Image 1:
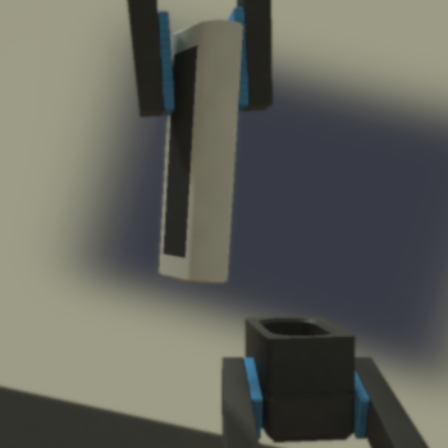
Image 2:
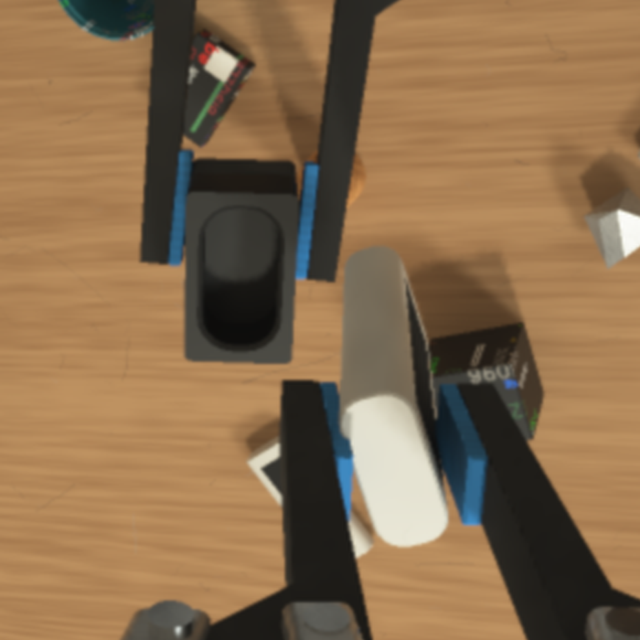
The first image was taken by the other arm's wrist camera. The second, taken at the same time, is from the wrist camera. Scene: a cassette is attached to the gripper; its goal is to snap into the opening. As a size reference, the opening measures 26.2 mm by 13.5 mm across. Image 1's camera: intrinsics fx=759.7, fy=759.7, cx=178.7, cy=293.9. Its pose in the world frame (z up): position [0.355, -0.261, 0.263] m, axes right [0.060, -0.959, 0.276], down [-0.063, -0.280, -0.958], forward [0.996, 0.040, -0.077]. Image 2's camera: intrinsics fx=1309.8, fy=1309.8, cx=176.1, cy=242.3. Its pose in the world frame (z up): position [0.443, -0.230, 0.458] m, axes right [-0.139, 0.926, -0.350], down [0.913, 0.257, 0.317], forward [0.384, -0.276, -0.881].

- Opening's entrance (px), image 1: (295, 326)
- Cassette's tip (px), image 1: (192, 277)
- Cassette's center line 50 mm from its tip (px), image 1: (204, 59)
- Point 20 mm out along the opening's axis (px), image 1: (295, 242)
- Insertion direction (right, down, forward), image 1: [0.02, 0.99, 0.11]
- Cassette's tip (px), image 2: (386, 307)
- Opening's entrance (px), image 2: (240, 280)
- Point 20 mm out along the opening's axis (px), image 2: (238, 323)
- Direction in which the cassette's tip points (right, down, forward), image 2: [0.13, -0.33, 0.94]
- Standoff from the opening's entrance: 12.3 mm
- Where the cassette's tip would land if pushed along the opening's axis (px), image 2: (379, 281)
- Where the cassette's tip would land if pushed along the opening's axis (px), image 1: (192, 329)

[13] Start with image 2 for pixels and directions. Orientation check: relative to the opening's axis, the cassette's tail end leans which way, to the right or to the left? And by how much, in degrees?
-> Left, 4°

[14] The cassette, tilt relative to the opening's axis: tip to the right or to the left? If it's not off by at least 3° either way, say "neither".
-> Right

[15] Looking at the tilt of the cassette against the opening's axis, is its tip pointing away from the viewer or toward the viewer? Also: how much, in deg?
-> Away, 1°

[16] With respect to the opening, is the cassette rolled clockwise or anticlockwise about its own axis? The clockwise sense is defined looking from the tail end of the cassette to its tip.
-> Anticlockwise

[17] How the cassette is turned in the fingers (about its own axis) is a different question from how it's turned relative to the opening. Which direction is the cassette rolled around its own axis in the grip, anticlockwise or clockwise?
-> Anticlockwise

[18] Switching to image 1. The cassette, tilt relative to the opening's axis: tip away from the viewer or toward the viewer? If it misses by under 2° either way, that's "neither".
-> neither
